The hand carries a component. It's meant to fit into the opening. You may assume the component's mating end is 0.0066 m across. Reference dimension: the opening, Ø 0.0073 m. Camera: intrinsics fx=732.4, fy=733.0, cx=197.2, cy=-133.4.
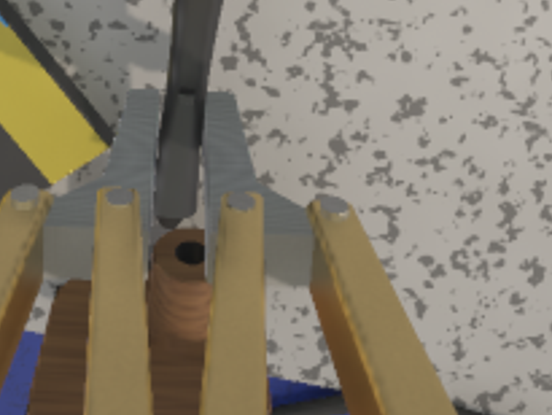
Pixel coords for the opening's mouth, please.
(191, 252)
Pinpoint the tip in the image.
(169, 221)
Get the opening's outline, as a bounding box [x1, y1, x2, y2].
[174, 240, 207, 265]
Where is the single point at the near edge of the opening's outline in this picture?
(190, 265)
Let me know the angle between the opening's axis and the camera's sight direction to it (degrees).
50°
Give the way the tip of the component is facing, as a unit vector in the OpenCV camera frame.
[-0.12, 0.95, 0.29]
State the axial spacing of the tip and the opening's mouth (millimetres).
5.9 mm
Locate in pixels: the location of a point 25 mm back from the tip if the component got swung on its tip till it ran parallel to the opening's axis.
(176, 118)
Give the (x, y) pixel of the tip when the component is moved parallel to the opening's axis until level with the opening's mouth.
(167, 244)
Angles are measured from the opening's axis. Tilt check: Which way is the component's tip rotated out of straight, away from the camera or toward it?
The tip is rotated 5° away from the camera.
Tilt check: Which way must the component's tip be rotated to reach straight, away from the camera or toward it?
The tip must be rotated 5° toward the camera.
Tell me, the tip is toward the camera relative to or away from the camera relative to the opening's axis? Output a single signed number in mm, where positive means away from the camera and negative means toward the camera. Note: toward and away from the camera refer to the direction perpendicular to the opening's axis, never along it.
2.0
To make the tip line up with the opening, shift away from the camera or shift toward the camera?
Toward
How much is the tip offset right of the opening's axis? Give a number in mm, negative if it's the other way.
-5.4
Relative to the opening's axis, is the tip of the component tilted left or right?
Left
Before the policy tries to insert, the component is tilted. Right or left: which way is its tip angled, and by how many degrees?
Left, 3 degrees
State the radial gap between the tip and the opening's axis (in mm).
5.8 mm
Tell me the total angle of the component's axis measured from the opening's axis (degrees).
6°
